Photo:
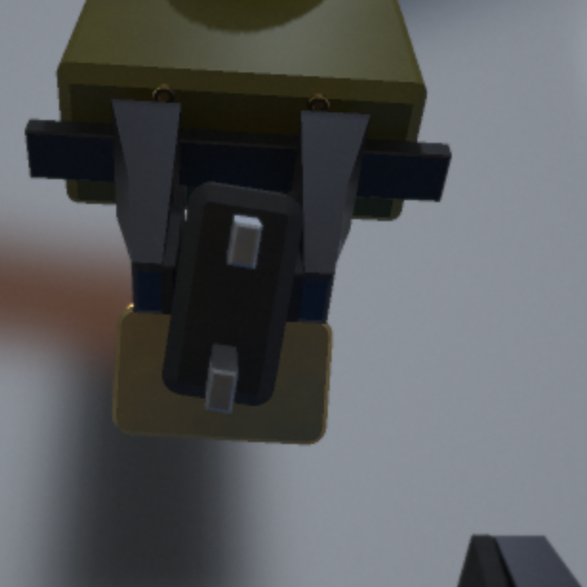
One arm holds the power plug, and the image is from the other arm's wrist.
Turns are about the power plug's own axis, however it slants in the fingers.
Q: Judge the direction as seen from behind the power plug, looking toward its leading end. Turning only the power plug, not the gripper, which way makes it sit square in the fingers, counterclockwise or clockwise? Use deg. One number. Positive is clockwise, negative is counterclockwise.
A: 5.7
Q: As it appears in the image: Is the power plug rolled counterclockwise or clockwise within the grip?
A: Clockwise
